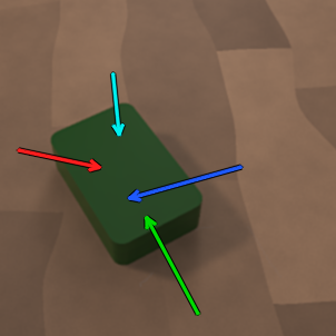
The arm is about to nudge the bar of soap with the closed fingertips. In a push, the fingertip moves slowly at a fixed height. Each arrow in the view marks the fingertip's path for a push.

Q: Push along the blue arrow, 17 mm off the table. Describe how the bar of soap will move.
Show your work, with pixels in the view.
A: The push goes from (240, 167) to (130, 198).
In the view, it goes mostly left.
The center of mass is at (123, 179). Projected to the push's height, it's at (123, 174).
The push's line passes below the center of mass.
Pushing left, below the center of mass, turns it clockwise.
Answer: It slides, and turns clockwise by about 35° (seen from above).
